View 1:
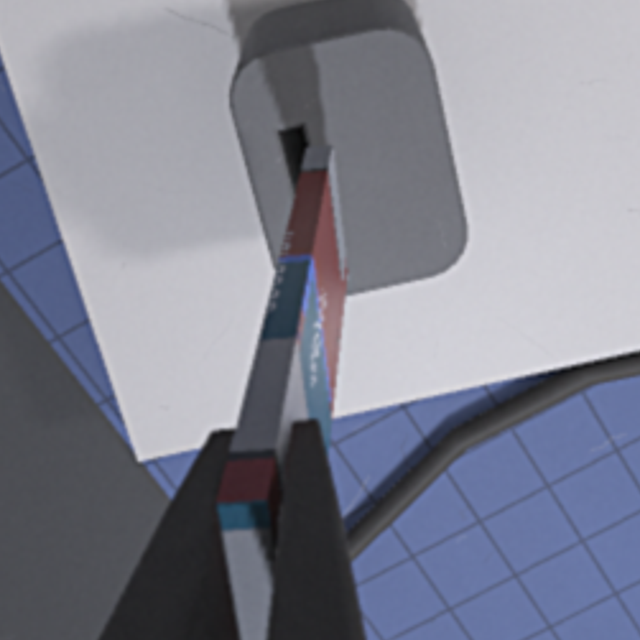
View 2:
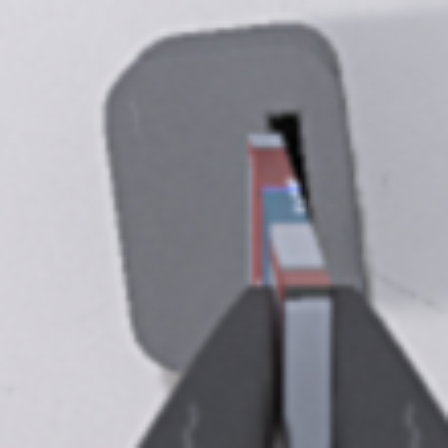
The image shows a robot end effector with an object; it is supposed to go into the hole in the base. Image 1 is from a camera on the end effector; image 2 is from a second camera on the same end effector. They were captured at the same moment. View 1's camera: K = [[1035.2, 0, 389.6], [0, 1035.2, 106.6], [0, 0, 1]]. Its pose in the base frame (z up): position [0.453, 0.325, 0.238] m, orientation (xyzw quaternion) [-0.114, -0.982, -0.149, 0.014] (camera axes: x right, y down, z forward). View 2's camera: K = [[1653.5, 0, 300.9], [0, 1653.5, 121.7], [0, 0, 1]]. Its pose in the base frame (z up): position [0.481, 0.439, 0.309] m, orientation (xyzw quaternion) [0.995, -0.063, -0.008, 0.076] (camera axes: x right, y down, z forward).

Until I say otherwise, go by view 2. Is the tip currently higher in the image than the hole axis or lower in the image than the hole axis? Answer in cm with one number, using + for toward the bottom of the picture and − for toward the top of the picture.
0.07
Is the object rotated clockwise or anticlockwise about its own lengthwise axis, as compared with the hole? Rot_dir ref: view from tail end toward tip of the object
clockwise
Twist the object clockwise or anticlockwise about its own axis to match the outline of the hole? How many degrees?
7° anticlockwise
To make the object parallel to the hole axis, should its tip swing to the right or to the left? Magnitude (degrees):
4° right
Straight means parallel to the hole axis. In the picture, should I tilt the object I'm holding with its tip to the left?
No
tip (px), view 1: [328, 211]
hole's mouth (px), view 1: [306, 190]
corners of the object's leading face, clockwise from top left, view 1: [307, 147], [332, 144], [348, 273], [323, 275]
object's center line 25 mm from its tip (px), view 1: [316, 280]
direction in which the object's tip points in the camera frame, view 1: [0.01, -0.30, 0.95]
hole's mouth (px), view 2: [293, 193]
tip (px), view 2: [264, 215]
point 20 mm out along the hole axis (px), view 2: [291, 221]
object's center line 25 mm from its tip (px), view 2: [273, 254]
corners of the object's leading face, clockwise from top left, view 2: [249, 134], [279, 134], [279, 294], [250, 295]
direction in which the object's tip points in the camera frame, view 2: [-0.07, -0.15, 0.99]
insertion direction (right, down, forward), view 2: [0.01, -0.15, 0.99]
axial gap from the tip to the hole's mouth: 1.26 cm
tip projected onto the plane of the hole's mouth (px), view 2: [266, 197]
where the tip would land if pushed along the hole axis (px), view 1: [327, 184]
